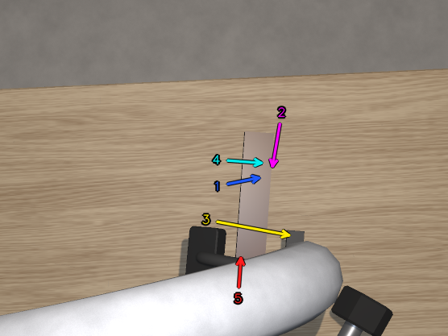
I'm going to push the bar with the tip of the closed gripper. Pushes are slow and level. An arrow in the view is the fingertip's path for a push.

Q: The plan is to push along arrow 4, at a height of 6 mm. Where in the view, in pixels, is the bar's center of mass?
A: (253, 203)

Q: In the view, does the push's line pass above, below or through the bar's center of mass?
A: Above it

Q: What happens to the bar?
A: It slides, and turns clockwise by about 15° (seen from above).
